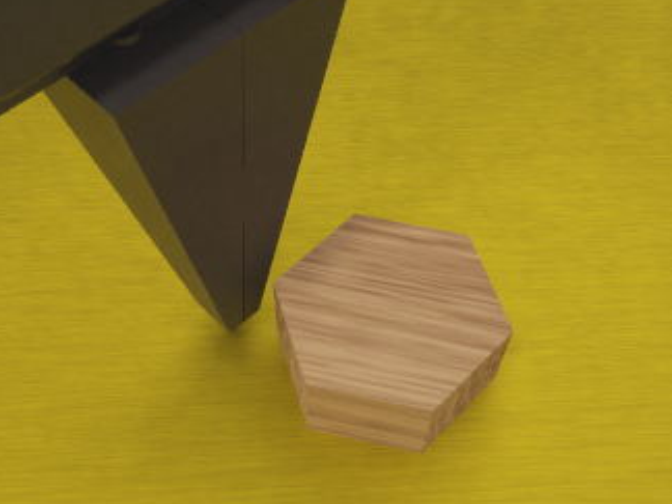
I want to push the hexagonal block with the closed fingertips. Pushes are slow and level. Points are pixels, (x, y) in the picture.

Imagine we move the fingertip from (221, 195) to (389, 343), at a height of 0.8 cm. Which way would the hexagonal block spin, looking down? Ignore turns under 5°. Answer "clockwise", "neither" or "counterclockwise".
neither
